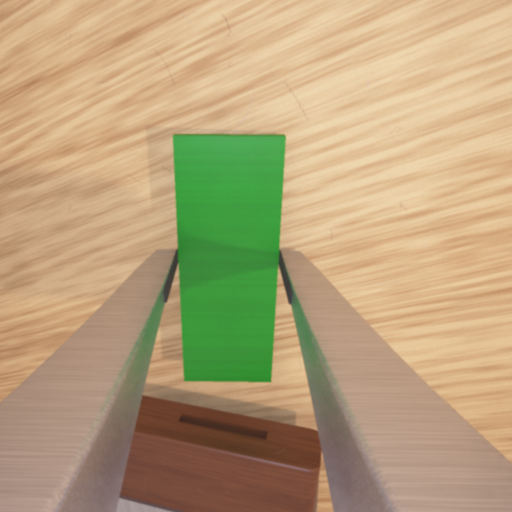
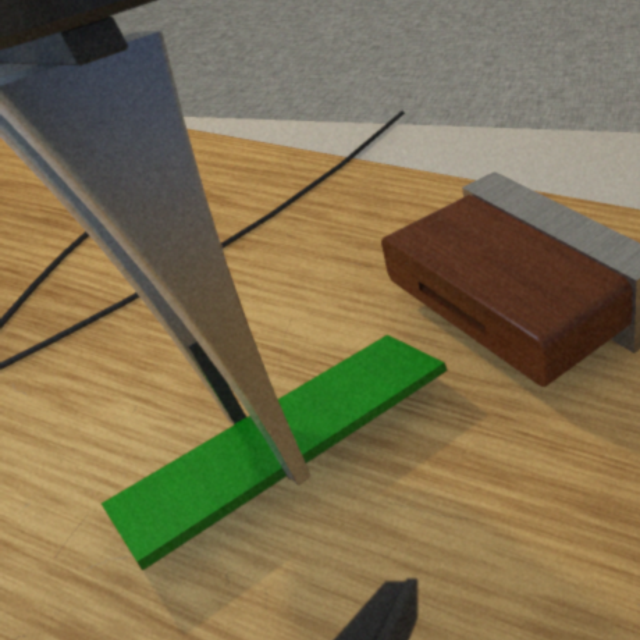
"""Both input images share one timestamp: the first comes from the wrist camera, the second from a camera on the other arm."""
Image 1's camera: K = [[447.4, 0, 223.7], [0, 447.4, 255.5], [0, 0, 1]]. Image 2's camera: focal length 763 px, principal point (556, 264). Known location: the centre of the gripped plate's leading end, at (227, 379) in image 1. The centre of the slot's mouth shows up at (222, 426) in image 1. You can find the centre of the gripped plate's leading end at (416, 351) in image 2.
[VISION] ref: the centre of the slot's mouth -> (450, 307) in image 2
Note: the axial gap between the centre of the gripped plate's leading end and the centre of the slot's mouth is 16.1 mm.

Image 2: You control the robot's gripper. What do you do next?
Twist the gripped plate 14° clockwise, as seen from its back end. Move the gripped plate 6.8 mm toward the top of the picture and 6.1 mm toward the viewer. Then slide it straight in.
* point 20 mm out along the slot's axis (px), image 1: (222, 387)
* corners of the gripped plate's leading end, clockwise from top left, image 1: (184, 376), (270, 377), (271, 382), (183, 381)
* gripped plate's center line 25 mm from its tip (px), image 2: (352, 391)
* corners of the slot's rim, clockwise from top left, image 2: (417, 280), (484, 325), (485, 336), (419, 290)
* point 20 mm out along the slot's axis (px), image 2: (402, 336)
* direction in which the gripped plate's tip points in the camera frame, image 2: [0.71, -0.44, 0.56]
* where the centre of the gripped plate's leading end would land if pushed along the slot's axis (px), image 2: (454, 328)
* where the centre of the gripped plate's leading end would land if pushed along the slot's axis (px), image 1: (227, 409)

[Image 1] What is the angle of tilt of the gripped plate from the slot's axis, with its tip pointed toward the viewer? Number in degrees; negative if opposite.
0

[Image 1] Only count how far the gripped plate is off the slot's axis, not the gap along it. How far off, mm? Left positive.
-1.9 mm

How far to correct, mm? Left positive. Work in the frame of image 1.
1.9 mm
